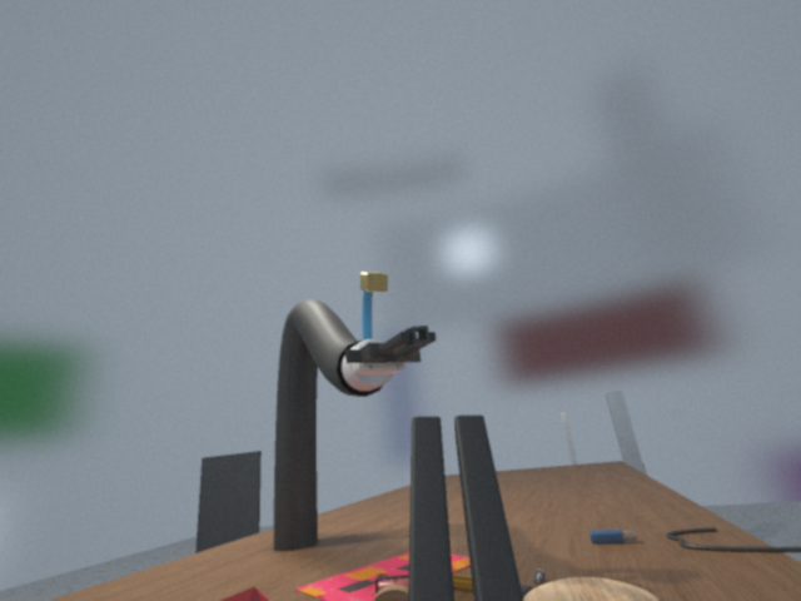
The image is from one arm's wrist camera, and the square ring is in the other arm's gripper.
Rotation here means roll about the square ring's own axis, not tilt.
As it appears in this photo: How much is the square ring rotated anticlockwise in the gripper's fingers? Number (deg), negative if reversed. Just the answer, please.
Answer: 5
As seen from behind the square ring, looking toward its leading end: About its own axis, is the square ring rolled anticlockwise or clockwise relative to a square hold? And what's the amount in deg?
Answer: clockwise, 5°
